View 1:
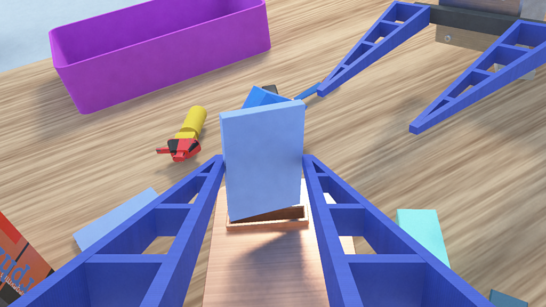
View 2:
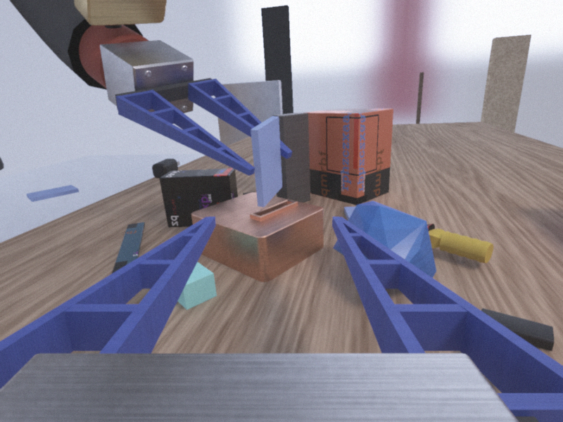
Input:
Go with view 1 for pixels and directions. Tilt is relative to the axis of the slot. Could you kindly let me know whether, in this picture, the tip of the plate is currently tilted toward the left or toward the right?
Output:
The tip is tilted toward the left.

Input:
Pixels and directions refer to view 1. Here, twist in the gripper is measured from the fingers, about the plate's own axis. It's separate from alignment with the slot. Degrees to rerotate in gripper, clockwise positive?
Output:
+19.9°

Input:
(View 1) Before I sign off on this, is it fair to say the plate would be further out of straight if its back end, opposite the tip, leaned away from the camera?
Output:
Yes

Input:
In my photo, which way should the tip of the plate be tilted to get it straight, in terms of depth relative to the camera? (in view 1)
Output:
Away from the camera

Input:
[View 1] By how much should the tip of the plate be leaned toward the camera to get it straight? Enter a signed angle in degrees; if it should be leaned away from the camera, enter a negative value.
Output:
-5.5°

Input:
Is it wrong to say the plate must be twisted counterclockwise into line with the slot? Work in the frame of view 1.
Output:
Yes

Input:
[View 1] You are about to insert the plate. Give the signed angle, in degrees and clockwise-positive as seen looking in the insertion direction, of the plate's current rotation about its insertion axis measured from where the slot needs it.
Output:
-19.9°

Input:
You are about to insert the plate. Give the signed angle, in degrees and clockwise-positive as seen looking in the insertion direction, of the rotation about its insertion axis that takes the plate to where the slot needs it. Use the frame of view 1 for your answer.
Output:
+19.9°

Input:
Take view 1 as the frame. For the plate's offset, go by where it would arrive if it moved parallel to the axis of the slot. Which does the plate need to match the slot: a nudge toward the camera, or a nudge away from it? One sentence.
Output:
It needs a nudge away from the camera.

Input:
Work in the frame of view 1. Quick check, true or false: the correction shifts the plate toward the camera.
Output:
False

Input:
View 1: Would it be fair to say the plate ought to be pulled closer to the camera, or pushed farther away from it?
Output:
pushed
